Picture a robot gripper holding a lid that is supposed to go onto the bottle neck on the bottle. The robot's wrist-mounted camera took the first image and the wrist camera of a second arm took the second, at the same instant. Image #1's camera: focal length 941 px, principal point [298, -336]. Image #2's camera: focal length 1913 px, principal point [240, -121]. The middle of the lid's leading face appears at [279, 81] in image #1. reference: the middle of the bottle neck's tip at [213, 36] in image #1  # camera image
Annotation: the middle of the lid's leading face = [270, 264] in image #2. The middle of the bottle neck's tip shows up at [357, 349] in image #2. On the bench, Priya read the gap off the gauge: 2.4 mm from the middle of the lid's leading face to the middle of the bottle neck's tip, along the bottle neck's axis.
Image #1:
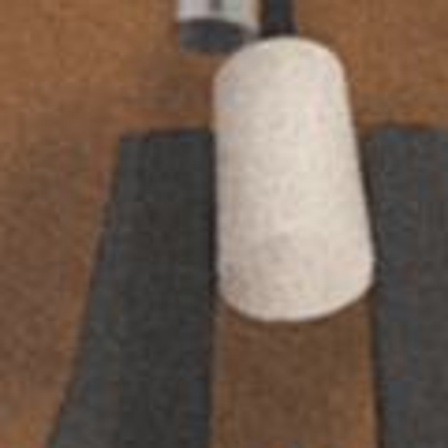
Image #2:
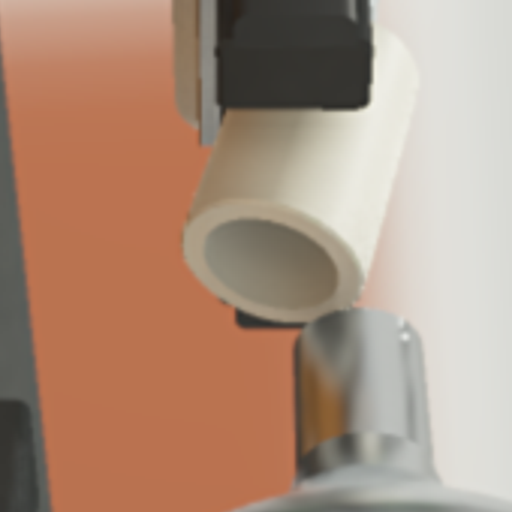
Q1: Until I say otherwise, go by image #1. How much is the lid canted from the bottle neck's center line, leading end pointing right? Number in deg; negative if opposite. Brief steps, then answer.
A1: Leading end at [279, 81]
20 mm back along its center line: [295, 255]
If it were straight, that would be at [279, 279]
The difference has a component of 14.0 px right
At about 9.88 px/mm, that's 14.0 / 9.88 = 1.4 mm
Its tail end leans asin(1.4 / 20) = 4° that way, so its leading end points left
Answer: -4
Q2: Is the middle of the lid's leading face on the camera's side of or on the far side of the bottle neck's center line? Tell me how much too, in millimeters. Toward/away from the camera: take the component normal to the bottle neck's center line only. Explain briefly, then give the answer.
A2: Image #1: leading end at [279, 81], bottle neck at [213, 36]
Image #2: leading end at [270, 264], bottle neck at [357, 349]
Let g be the gap along the axis, d the offset away from image #1's camera, and s the offset to the right in image #1
s ≈ 7.8 mm
In image #1 it looks 4.8 mm out along the axis: 0.91 g + 0.41 d - 0.01 s = 4.8
In image #2 it looks -6.5 mm across the axis (right is positive): -1.0 d + 0.03 s = -6.5
Solving: g = 2.3 mm, d = 6.7 mm
Answer: far side, 6.7 mm
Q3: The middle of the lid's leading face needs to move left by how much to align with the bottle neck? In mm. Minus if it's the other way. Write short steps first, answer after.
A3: Leading end at [279, 81], bottle neck at [213, 36]
Gap along the axis ≈ 2.4 mm
Pushed straight on, it lands at [278, 61]
Its miss has a component of 66.3 px right
Scale that way ≈ 8.55 px/mm
Offset = 66.3 / 8.55 = 7.8 mm
Answer: +7.8
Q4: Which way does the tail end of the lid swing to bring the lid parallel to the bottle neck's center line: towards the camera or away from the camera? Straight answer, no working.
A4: away
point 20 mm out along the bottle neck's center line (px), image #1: [203, 234]
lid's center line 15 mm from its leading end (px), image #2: [314, 127]
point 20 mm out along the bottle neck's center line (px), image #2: [346, 171]
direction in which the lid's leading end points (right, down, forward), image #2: [-0.26, 0.64, -0.72]
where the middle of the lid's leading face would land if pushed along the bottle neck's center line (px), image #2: [270, 287]
